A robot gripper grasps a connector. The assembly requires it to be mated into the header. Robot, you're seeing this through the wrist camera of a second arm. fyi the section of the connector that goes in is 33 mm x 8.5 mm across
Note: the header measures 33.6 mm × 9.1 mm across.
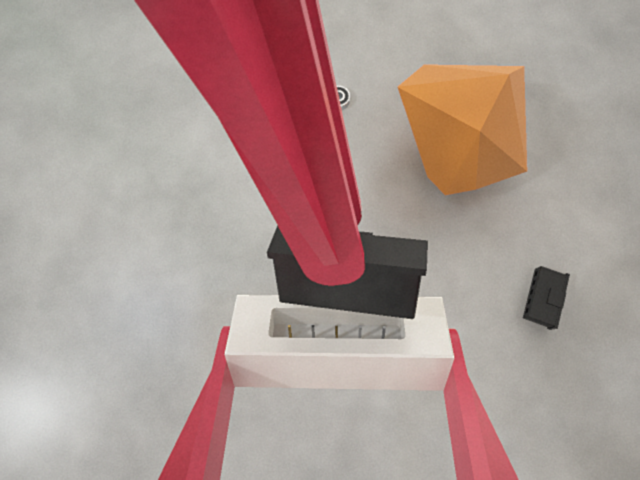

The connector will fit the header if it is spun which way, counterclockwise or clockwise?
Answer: counterclockwise
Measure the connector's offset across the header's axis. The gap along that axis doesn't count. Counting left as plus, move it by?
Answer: 2.6 mm
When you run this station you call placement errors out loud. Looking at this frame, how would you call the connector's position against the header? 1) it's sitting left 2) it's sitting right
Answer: 2
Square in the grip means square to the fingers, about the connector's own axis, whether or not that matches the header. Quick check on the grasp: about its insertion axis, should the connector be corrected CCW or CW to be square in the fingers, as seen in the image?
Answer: CCW
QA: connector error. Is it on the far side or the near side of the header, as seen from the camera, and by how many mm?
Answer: Far side, 3.2 mm
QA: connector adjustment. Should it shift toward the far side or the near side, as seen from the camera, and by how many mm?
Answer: Near side, 3.2 mm
